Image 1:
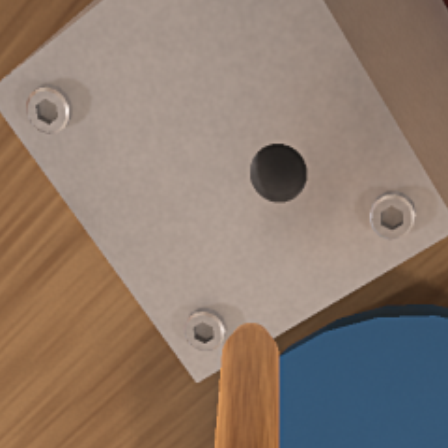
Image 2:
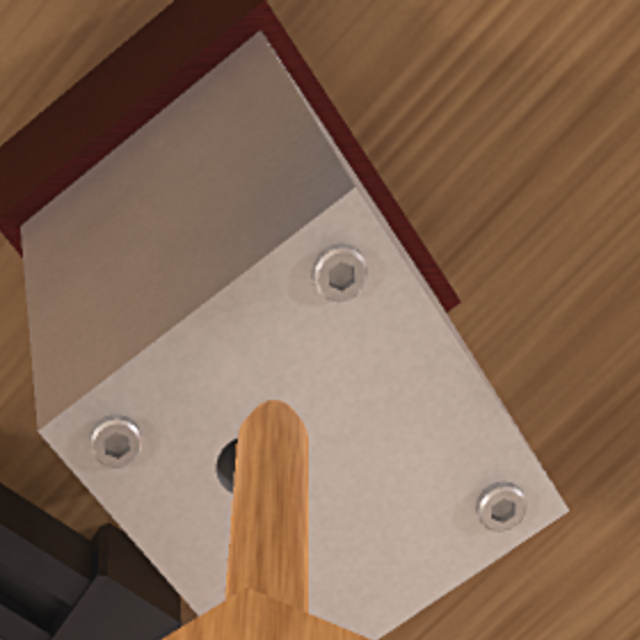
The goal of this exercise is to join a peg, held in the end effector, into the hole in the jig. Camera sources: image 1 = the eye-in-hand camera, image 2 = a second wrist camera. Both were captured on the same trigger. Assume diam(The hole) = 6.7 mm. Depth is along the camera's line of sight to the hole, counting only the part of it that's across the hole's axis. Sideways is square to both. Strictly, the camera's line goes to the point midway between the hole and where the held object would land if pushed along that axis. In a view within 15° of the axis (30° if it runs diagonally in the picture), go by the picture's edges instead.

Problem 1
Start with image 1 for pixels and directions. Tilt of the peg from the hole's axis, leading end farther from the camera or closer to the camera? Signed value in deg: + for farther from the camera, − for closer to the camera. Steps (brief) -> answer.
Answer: Leading end at x=250, y=340
20 mm back along its center line: x=247, y=427
If it were straight, that would be at x=215, y=425
The difference has a component of 10.9 px closer to the camera
At about 8.92 px/mm, that's 10.9 / 8.92 = 1.2 mm
Its rear end leans asin(1.2 / 20) = 3° that way, so its leading end points farther from the camera
Answer: 3
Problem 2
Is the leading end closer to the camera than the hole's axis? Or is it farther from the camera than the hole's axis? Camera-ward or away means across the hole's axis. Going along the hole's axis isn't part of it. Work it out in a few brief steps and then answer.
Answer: Image 1: leading end at x=250, y=340, hole at x=278, y=173
Image 2: leading end at x=273, y=422, hole at x=248, y=466
Let g be the gap along the axis, d the offset away from image 1's camera, and s the offset to the right in image 1
s ≈ 5.0 mm
In image 1 it looks 16.7 mm out along the axis: 0.34 g + 0.94 d - 0.04 s = 16.7
In image 2 it looks -2.9 mm out along the axis: 0.44 g - 0.7 d - 0.56 s = -2.9
Solving: g = 18.0 mm, d = 11.5 mm
Answer: Farther
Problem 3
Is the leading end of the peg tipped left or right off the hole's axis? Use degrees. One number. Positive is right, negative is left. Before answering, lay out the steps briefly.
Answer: Leading end at x=250, y=340
20 mm back along its center line: x=247, y=427
If it were straight, that would be at x=215, y=425
The difference has a component of 30.1 px right
At about 10.12 px/mm, that's 30.1 / 10.12 = 3.0 mm
Its rear end leans asin(3.0 / 20) = 9° that way, so its leading end points left
Answer: -9
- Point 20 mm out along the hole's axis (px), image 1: x=247, y=236
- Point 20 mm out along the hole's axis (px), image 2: x=277, y=559
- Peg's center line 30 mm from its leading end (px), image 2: x=267, y=587
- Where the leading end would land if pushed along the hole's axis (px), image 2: x=247, y=347
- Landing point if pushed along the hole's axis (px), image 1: x=277, y=278
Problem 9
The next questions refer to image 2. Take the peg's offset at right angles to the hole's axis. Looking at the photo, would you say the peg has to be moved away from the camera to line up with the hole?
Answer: Yes
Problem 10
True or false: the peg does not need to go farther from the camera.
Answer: False
